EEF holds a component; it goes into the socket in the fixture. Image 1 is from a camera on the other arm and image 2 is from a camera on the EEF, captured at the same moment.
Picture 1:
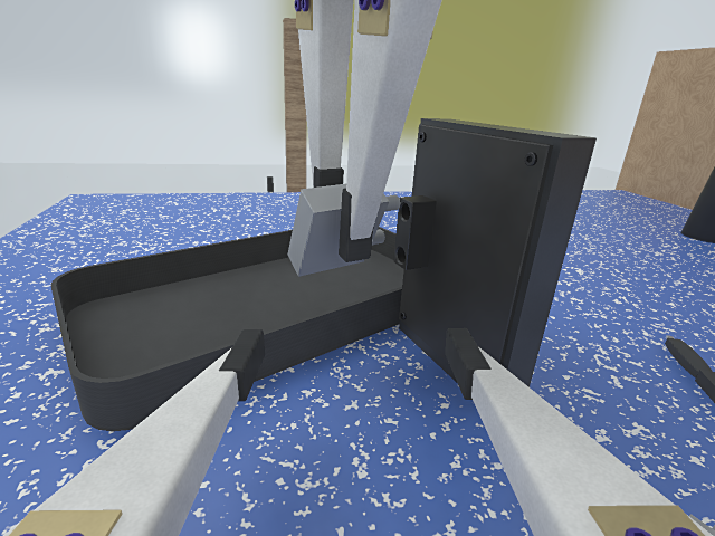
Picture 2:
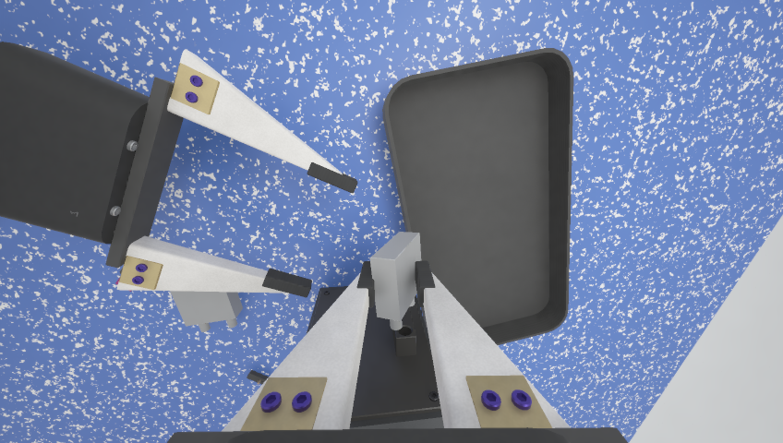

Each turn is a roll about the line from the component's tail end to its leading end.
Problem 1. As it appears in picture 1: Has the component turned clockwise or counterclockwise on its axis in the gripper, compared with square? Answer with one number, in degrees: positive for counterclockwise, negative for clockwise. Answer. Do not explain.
-22

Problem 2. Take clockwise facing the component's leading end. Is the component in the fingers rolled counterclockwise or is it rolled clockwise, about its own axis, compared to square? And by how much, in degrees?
Counterclockwise, 22°

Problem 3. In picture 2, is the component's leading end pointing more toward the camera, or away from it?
Away
